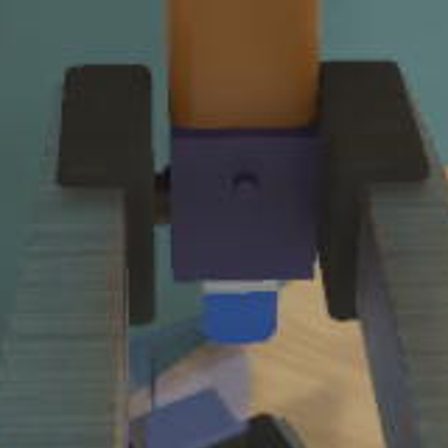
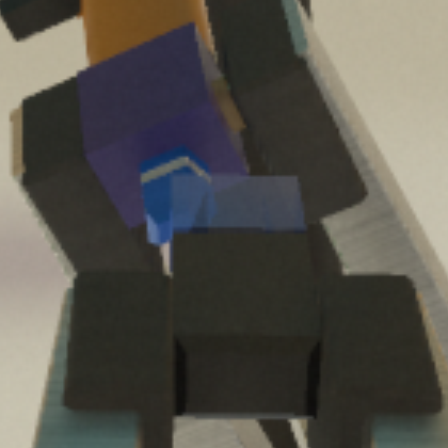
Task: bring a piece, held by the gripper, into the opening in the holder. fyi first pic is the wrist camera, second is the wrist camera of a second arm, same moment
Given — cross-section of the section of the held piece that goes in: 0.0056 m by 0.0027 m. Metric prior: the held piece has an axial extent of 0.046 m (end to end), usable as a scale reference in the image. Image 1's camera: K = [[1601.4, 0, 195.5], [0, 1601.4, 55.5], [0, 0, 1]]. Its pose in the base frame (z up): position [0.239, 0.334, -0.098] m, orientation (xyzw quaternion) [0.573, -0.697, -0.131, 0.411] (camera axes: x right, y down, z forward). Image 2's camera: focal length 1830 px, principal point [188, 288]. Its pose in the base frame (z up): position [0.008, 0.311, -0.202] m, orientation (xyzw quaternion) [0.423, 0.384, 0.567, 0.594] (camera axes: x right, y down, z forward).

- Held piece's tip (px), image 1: [239, 336]
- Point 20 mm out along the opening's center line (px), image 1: [179, 152]
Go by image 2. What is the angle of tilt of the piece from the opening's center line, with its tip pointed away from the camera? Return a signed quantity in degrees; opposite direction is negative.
10
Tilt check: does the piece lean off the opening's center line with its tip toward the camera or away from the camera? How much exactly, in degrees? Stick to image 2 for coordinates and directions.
10 deg away
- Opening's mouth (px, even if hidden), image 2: [233, 210]
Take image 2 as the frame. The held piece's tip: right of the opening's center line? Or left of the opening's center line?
Left
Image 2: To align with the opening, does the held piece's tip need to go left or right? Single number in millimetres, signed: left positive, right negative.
-4.1
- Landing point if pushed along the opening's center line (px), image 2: [178, 236]
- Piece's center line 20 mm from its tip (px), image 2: [154, 81]
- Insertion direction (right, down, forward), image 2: [0.01, 0.48, -0.88]
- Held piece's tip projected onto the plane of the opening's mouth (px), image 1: [238, 350]
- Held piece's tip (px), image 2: [177, 227]
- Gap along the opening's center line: 1.5 mm
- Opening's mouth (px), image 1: [181, 349]
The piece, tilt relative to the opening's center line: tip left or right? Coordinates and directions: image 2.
Right
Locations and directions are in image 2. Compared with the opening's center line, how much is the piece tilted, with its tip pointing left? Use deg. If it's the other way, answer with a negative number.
-4
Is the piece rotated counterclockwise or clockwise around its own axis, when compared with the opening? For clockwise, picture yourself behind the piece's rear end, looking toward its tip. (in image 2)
Clockwise
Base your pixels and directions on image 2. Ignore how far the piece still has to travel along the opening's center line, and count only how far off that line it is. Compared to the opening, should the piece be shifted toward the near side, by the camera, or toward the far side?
Toward the near side, 1.9 mm.
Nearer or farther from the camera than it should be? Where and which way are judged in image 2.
farther
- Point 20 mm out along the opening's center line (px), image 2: [224, 102]
